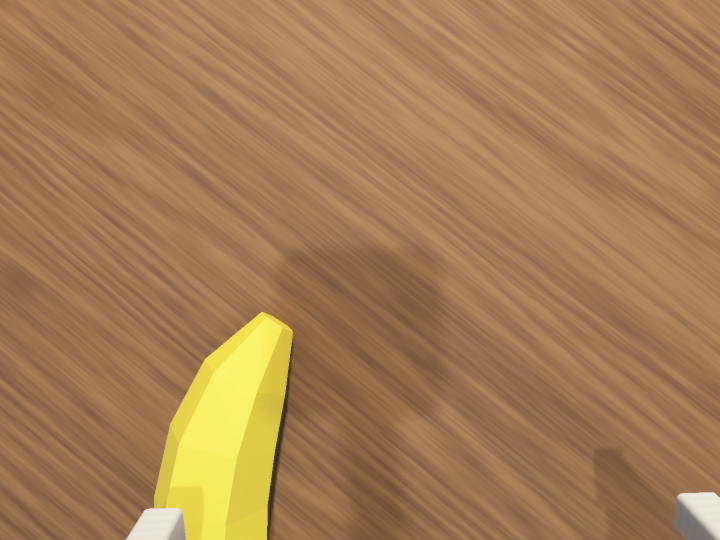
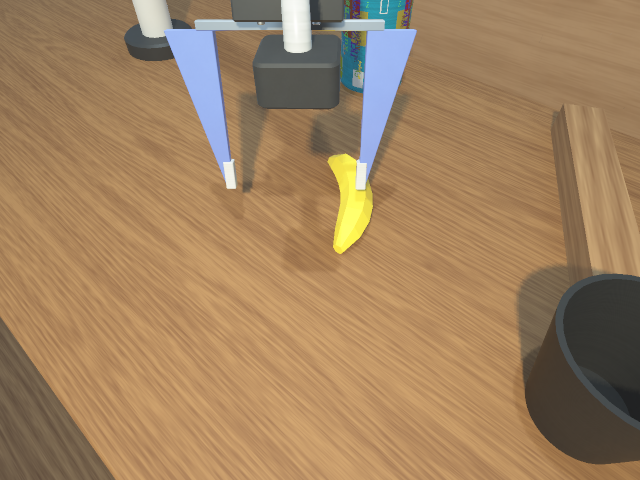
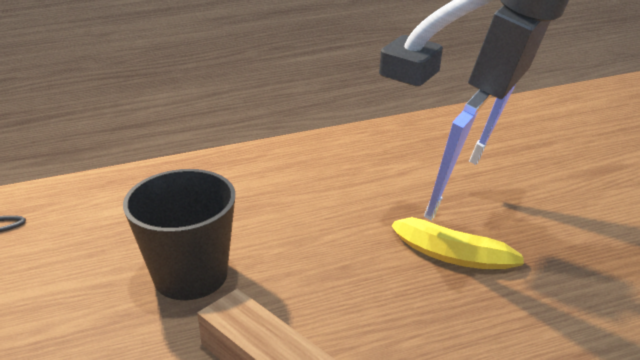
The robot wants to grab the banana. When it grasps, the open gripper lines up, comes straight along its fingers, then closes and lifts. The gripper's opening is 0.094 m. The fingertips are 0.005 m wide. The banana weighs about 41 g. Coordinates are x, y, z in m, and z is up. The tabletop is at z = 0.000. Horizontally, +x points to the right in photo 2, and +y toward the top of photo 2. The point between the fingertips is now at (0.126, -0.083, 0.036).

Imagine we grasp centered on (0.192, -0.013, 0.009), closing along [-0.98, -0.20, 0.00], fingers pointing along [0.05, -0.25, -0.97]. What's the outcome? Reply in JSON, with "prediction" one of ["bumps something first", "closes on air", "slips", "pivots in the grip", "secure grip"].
{"prediction": "slips"}
